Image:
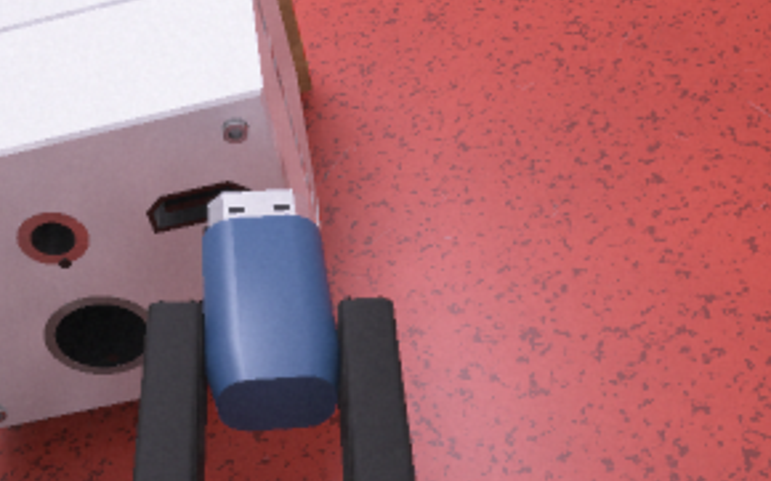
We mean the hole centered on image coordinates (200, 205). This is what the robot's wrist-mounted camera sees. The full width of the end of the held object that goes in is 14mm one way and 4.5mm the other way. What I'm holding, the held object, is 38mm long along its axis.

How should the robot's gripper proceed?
Swing the held object's rear end 3.1° farther from the camera, pivoting on its tip. Roll it 12.2° counterclockwise, as seen from its rear end. Move the held object 8.5 mm left and 10.0 mm farther from the camera. Then guide it straight in.

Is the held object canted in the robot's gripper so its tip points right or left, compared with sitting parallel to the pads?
Left

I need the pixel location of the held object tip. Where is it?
(257, 202)

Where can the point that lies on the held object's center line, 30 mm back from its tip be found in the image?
(272, 355)

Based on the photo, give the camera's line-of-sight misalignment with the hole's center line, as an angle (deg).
41.1°

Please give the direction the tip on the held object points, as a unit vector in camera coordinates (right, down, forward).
[-0.07, -0.64, 0.77]

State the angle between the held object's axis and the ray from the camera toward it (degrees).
38.0°

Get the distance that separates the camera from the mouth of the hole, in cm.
17.3 cm

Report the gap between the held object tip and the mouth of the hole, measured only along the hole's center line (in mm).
11.8 mm

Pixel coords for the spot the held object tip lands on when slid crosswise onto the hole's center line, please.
(202, 258)

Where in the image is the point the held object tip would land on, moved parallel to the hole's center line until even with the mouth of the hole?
(252, 150)
